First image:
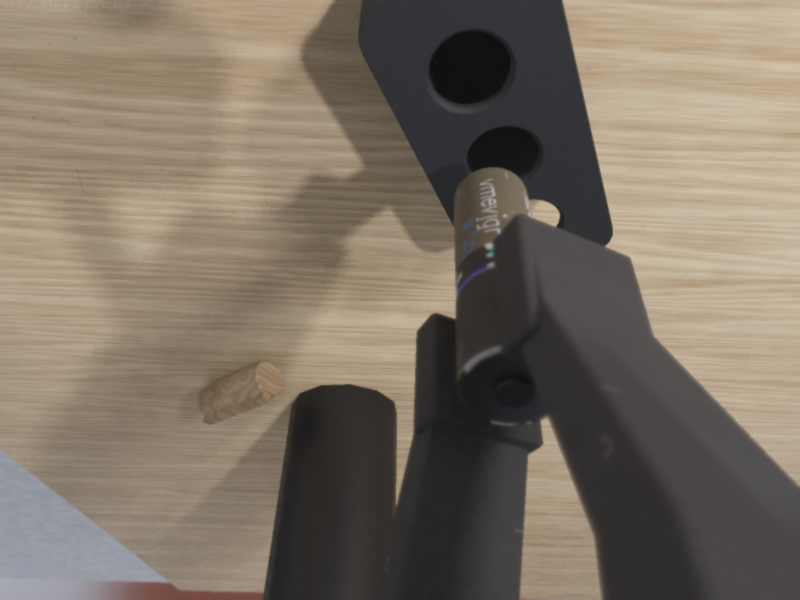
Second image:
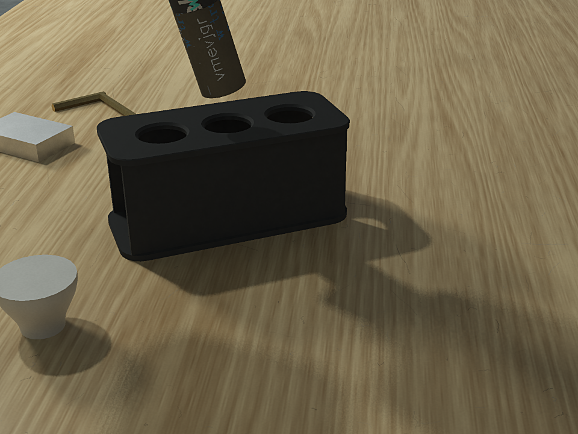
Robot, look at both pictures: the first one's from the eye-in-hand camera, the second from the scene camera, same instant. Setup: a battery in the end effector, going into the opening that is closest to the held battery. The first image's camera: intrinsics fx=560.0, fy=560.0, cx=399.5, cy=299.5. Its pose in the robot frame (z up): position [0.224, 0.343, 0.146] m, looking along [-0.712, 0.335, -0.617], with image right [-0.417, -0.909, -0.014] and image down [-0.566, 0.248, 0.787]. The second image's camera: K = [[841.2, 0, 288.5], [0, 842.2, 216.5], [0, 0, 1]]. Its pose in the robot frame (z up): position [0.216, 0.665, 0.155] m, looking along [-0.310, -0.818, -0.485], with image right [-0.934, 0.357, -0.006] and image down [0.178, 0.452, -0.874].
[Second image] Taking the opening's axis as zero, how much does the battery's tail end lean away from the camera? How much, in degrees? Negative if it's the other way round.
-1
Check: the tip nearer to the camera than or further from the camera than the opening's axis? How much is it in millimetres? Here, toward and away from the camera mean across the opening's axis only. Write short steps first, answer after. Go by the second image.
The second image: tip at (224, 88), opening at (227, 122)
The first image: tip at (490, 200), opening at (502, 159)
Let g be the gap along the axis, d the offset away from the second image's camera, and s the offset to the right in the second image
s ≈ -0.8 mm
In the second image it looks 13.5 mm out along the axis: 0.92 g + 0.38 d = 13.5
In the first image it looks -4.6 mm across the axis (right is positive): 0.99 d - 0.12 s = -4.6
Solving: g = 16.6 mm, d = -4.7 mm
Answer: nearer, 4.7 mm
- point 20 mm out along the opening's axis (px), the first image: (510, 210)
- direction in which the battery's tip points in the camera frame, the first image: [0.07, -0.60, 0.80]
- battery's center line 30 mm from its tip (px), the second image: (199, 16)
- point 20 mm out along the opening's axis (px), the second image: (225, 75)
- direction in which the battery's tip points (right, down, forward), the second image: [0.26, 0.82, 0.50]
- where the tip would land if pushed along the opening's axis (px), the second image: (225, 127)
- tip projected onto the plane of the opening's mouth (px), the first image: (485, 159)
